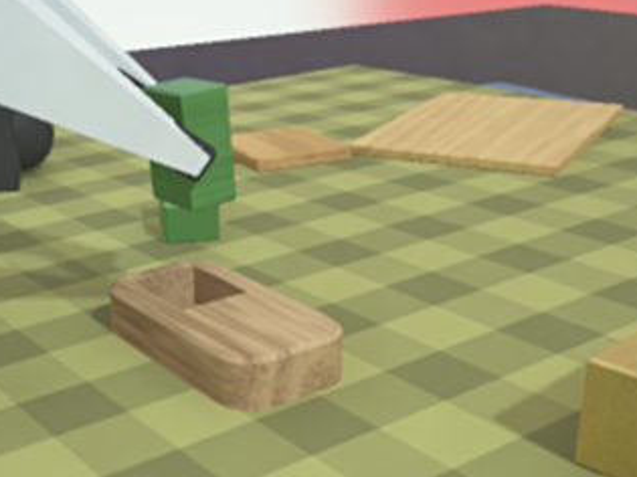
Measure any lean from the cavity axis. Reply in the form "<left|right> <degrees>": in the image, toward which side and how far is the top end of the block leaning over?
left 4.0
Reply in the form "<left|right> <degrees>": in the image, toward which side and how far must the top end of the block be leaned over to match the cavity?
right 4.0
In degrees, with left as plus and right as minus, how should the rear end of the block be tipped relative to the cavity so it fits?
-4.0°
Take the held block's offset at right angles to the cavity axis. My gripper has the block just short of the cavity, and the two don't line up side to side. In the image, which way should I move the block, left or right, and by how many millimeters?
Left, 2.1 mm
